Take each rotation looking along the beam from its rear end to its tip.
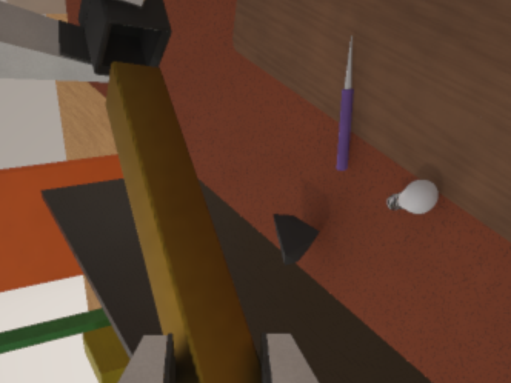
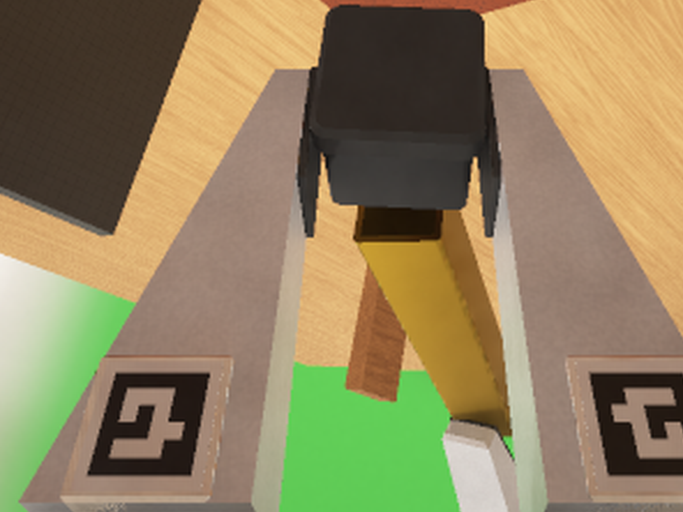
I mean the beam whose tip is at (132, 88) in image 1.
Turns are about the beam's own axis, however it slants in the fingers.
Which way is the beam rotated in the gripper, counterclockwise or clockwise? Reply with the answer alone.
Clockwise
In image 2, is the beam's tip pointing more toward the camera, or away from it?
Toward
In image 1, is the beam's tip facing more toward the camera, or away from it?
Away
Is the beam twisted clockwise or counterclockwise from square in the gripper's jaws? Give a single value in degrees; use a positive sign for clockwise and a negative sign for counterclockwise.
19.1
